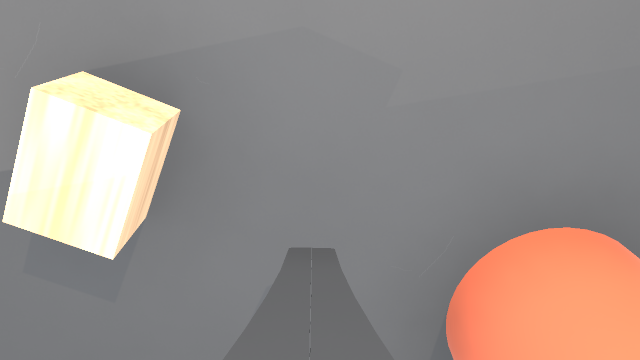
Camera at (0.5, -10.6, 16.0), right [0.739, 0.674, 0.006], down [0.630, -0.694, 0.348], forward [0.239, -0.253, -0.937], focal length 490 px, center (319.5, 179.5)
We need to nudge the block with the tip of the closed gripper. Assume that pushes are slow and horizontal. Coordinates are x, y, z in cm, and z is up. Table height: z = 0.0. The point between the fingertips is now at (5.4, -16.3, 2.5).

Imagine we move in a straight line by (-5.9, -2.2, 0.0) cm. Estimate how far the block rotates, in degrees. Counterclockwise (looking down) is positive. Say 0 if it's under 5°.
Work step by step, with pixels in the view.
The push goes from (311, 254) to (112, 184).
In the view, it goes mostly left.
The center of mass is at (97, 162). Projected to the push's height, it's at (83, 172).
The push's line passes through the center of mass.
Pushing left, through the center of mass, slides it with almost no turn.
Answer: 0
